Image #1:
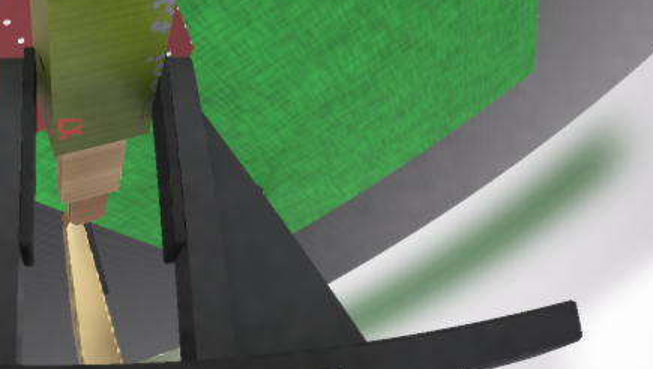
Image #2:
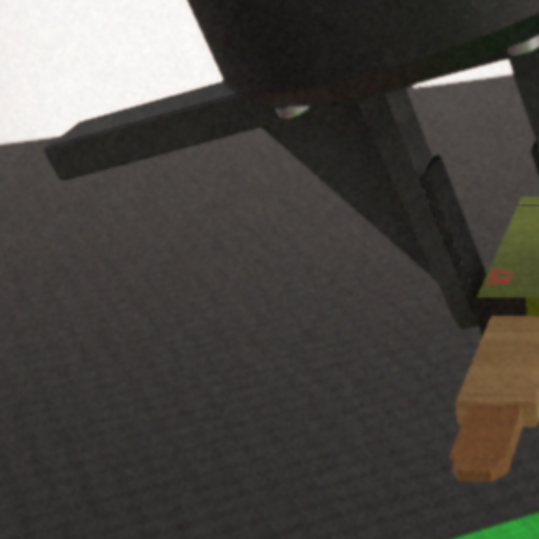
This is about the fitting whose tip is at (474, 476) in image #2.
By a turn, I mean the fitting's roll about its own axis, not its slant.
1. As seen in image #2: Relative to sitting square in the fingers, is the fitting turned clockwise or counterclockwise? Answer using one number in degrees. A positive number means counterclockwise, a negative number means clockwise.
-15
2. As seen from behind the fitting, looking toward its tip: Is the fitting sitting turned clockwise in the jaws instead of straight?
No
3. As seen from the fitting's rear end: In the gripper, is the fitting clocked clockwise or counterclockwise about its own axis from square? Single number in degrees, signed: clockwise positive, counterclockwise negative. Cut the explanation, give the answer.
-15
